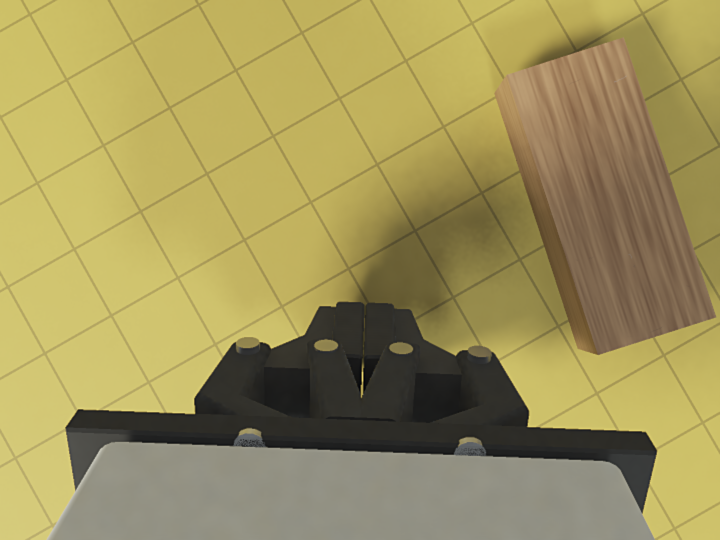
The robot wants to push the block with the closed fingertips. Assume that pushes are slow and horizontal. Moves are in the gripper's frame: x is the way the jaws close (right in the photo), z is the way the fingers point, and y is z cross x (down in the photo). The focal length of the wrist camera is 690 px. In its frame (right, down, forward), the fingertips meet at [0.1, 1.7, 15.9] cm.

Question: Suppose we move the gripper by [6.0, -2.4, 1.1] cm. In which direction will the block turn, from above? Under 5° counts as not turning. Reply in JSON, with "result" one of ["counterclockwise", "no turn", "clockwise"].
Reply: {"result": "counterclockwise"}

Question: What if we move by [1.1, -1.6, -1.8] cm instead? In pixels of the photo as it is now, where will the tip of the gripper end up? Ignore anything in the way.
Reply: [419, 314]
